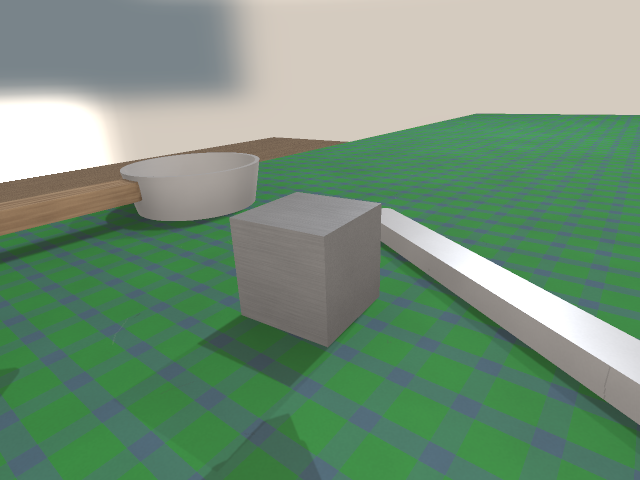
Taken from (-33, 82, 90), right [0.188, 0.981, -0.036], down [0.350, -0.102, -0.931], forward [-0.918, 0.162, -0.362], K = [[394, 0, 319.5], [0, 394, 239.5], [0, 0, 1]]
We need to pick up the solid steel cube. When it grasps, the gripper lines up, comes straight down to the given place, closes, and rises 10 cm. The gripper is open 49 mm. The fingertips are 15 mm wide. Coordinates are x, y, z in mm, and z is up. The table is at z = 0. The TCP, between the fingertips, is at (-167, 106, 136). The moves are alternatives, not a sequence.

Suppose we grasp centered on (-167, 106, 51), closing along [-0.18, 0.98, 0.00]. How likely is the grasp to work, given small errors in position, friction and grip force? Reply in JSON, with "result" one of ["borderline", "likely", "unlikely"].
{"result": "unlikely"}

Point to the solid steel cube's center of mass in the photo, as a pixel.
(310, 260)

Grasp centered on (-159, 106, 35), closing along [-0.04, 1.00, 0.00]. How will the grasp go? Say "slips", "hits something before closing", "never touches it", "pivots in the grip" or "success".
slips
